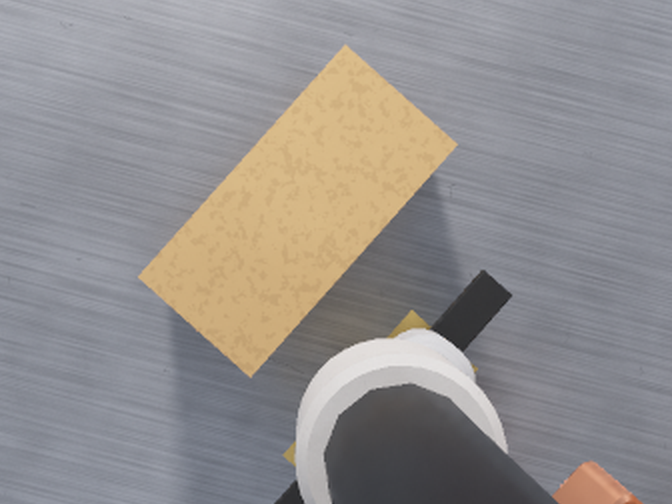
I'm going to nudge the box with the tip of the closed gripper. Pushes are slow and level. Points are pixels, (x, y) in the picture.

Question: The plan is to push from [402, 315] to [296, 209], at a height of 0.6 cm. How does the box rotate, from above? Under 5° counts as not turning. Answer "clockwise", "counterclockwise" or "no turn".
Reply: no turn
